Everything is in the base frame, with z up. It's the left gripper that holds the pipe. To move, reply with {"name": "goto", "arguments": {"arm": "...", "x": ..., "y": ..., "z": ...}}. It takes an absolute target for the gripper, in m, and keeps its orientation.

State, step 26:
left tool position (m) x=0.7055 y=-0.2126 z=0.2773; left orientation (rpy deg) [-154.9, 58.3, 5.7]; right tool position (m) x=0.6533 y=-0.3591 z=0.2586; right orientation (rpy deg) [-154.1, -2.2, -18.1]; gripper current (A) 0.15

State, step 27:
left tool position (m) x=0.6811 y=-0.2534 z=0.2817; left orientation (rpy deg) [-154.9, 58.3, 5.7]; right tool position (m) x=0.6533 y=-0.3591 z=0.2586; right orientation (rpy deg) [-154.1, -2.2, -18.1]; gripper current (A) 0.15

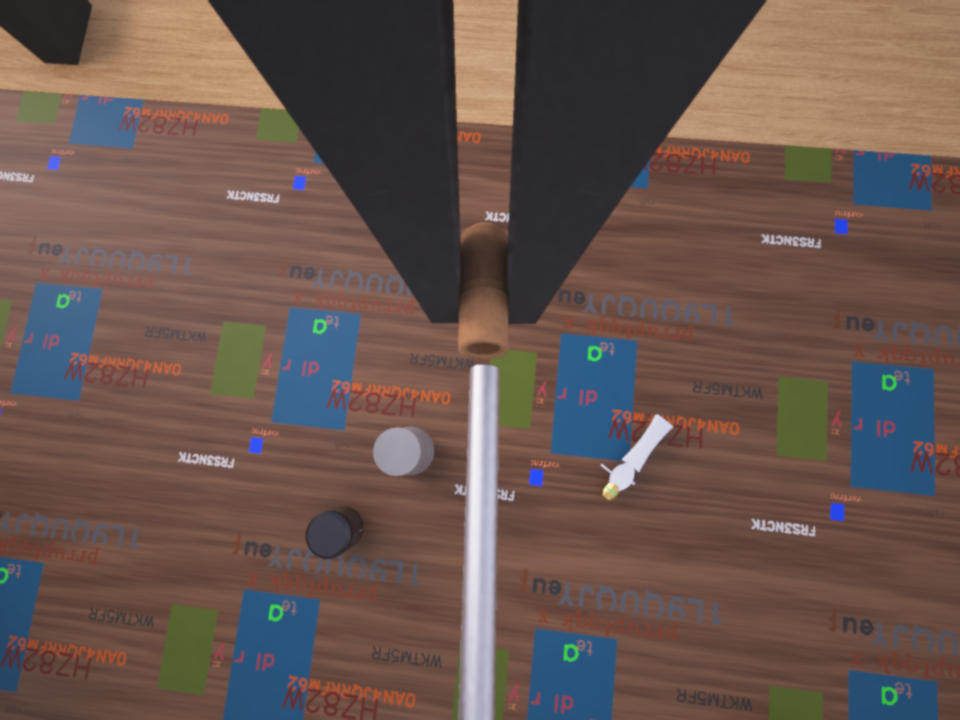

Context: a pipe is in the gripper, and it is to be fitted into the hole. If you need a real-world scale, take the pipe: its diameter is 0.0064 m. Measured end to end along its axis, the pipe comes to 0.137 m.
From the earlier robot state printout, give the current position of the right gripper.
x=0.6533 y=-0.3591 z=0.2586

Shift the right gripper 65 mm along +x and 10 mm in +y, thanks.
{"name": "goto", "arguments": {"arm": "right", "x": 0.7183, "y": -0.3491, "z": 0.2586}}
